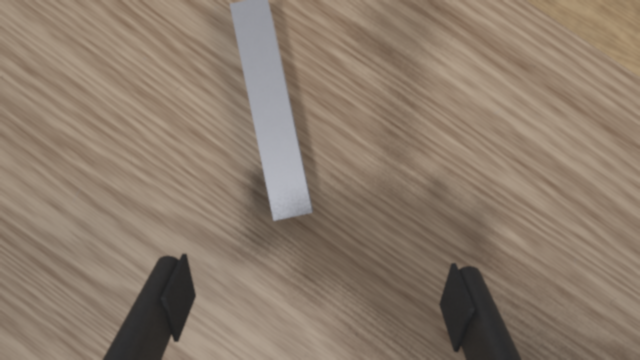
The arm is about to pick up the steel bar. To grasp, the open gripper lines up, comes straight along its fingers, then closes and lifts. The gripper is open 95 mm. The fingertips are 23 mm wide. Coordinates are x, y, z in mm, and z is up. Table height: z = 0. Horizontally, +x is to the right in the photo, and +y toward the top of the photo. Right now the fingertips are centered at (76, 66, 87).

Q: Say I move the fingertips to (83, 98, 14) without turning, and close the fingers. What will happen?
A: It swings in the fingers, since they grip too far from its center of mass.

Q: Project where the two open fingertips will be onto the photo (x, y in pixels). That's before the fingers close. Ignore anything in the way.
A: (248, 193) and (413, 199)

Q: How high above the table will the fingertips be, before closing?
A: 14 mm

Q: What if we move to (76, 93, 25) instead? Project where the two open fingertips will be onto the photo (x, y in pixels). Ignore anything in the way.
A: (232, 202) and (405, 208)

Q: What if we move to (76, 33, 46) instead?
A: (219, 328) and (417, 335)

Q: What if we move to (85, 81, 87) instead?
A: (217, 235) and (468, 244)

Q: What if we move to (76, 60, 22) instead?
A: (233, 261) and (405, 267)

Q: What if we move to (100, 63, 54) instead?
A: (268, 267) and (473, 274)

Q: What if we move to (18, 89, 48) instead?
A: (101, 209) and (297, 216)

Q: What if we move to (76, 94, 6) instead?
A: (240, 199) and (398, 205)
